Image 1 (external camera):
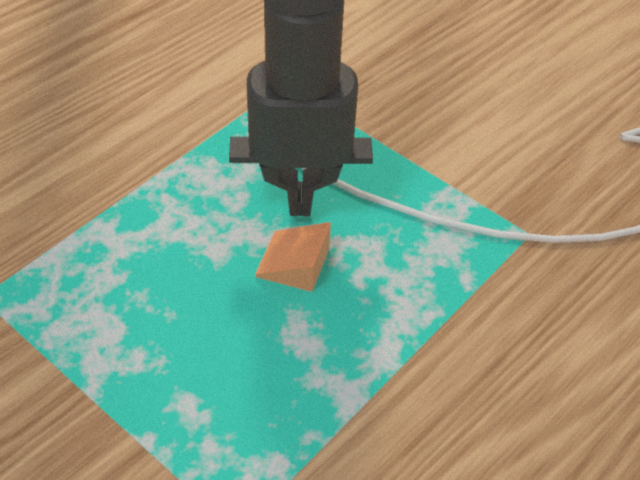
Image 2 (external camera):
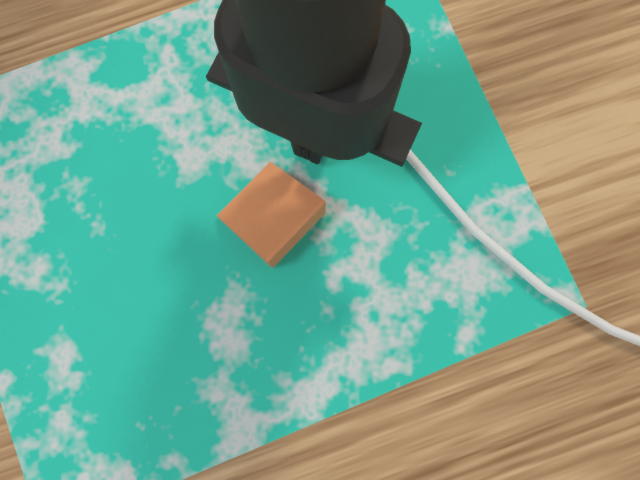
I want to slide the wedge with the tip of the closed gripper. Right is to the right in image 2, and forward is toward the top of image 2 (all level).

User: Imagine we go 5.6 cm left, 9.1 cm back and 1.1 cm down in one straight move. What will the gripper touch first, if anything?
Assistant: The wedge
